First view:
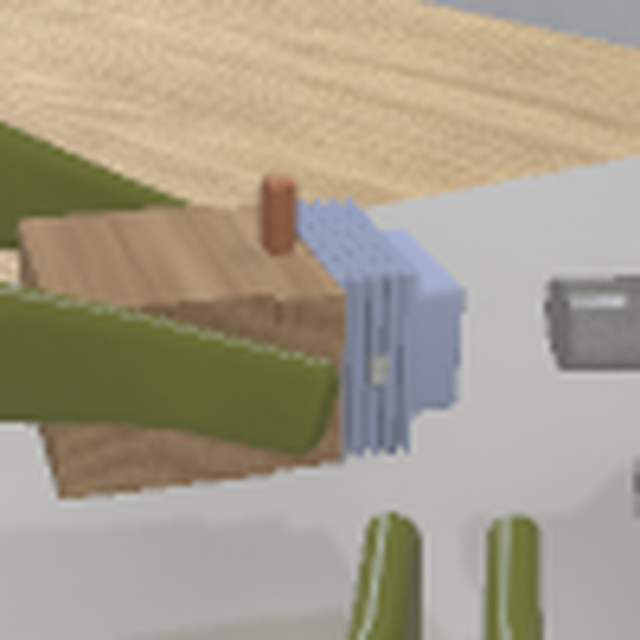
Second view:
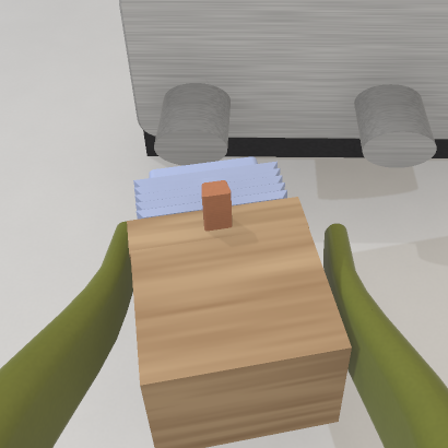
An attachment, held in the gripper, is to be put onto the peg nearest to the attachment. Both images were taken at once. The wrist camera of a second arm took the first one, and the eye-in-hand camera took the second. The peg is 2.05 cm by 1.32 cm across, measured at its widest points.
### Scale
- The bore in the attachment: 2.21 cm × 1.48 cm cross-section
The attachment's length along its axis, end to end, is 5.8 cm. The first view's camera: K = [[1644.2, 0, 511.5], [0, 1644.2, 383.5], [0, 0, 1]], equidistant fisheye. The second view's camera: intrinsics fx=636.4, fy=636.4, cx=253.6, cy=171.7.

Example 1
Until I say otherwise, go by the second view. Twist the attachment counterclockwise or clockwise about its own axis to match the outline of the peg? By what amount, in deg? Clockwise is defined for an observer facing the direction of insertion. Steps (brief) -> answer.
Across its leading end, its midline runs from (152, 197) to (256, 183)
Matched to the peg, that would run from (152, 197) to (256, 183)
So it's rolled about 0°
Answer: 0°
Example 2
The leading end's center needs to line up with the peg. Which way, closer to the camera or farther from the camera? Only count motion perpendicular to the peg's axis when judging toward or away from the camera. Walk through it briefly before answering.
The second view: leading end at (205, 190), peg at (190, 148)
The first view: leading end at (429, 315), peg at (558, 324)
Let g be the gap along the axis, d the offset away from the second view's camera, and s the offset to the right in the second view
s ≈ 5.0 mm
In the second view it looks 9.9 mm out along the axis: 0.65 g + 0.76 d - 0.02 s = 9.9
In the first view it looks 19.1 mm out along the axis: 0.98 g + 0.12 d - 0.18 s = 19.1
Solving: g = 21.0 mm, d = -4.8 mm
Answer: Farther
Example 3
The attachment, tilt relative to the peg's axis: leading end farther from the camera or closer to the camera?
Farther
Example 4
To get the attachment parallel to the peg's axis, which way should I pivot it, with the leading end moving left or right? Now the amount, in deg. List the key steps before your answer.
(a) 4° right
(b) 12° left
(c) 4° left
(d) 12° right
Leading end at (205, 190)
50 mm back along its center line: (241, 366)
If it were straight, that would be at (186, 372)
The difference has a component of 53.1 px right
At about 5.2 px/mm, that's 53.1 / 5.2 = 10.2 mm
Its tail end leans asin(10.2 / 50) = 12° that way, so its leading end points left
Answer: d
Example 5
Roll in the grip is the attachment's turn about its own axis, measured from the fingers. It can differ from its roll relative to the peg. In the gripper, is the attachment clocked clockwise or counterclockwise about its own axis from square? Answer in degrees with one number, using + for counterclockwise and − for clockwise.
0
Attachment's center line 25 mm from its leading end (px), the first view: (265, 331)
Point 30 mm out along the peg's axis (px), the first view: (364, 327)
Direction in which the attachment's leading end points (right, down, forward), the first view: [0.92, -0.10, 0.37]
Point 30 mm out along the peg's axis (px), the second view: (180, 228)
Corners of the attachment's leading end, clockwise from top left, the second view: (148, 169), (256, 155), (256, 209), (156, 224)
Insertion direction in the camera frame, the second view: [0.01, -0.68, 0.74]
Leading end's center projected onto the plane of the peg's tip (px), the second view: (210, 137)
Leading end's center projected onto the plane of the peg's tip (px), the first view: (568, 313)
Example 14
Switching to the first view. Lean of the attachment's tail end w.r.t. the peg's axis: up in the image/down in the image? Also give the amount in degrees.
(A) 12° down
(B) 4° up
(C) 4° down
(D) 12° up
C
